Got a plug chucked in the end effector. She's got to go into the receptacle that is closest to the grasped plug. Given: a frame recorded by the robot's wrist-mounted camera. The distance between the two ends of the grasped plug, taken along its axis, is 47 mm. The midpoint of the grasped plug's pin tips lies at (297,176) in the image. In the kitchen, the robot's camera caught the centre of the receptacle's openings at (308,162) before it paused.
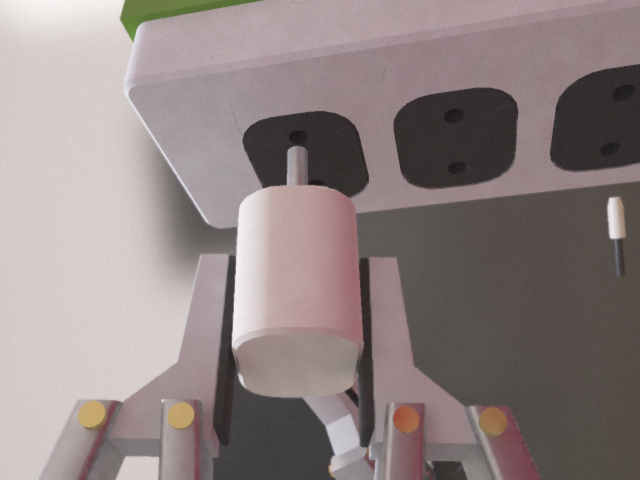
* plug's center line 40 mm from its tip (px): (298,338)
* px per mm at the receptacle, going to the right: 4.0
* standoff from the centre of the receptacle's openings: 10 mm
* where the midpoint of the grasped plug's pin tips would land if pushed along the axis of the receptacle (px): (298,144)
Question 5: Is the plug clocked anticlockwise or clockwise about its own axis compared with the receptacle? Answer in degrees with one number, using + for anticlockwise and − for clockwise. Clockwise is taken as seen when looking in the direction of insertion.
-13
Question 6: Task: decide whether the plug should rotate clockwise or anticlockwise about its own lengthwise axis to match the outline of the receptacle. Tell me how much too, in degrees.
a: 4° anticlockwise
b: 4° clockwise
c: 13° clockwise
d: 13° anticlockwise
d
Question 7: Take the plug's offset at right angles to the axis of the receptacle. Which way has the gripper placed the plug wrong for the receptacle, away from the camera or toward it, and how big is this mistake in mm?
Toward the camera, 7 mm.
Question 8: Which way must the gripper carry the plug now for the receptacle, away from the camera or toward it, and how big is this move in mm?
Away from the camera, 7 mm.
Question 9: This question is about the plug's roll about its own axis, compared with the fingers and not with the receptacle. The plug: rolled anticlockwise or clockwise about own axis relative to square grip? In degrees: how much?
0°
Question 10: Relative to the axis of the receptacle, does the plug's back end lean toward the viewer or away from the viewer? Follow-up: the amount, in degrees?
away, 2°
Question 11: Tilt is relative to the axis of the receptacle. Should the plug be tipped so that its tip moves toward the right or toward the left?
Its tip should move toward the right.
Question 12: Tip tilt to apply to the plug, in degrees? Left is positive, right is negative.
-2°
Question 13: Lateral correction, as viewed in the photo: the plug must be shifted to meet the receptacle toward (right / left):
Right
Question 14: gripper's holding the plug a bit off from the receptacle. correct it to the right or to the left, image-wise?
to the right
